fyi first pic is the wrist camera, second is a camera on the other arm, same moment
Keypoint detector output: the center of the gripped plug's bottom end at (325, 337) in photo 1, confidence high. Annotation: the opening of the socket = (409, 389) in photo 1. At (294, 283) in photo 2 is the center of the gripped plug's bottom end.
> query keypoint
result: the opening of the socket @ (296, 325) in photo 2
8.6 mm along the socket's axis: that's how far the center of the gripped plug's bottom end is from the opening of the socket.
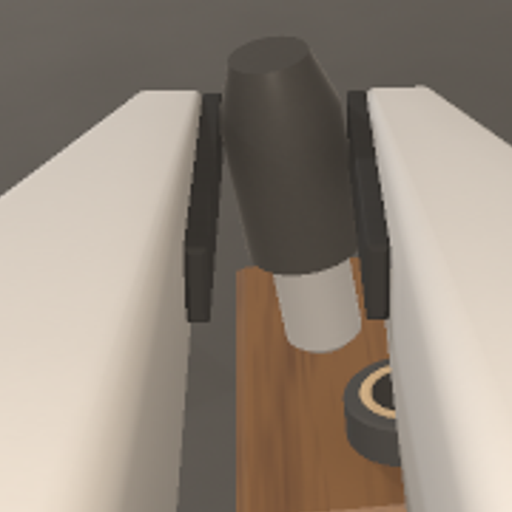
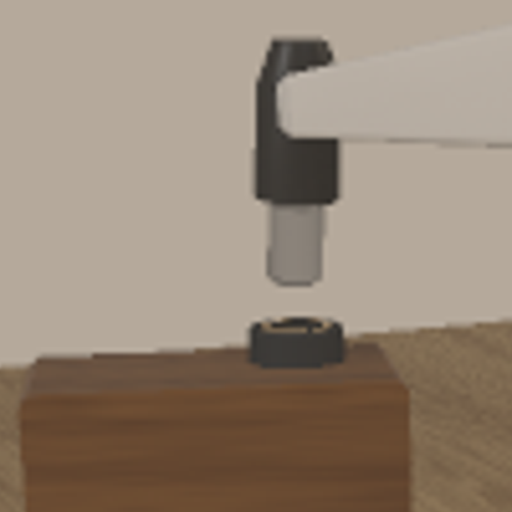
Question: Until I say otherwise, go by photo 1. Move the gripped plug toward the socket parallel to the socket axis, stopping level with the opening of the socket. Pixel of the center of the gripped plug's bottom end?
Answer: (331, 394)
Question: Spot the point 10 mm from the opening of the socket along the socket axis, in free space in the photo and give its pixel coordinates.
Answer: (404, 322)
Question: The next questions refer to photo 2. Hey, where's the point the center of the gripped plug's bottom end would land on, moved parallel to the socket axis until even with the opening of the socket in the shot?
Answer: (296, 335)
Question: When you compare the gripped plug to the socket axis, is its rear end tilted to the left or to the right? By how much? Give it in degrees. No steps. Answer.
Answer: 3.3° right
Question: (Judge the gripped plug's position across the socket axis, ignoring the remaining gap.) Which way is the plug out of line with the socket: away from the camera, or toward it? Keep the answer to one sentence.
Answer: It is out of line toward the camera.
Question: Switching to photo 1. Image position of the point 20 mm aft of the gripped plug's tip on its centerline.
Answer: (297, 198)
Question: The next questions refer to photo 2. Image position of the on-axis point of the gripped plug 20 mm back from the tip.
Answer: (297, 159)
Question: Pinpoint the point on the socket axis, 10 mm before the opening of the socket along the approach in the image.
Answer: (293, 266)
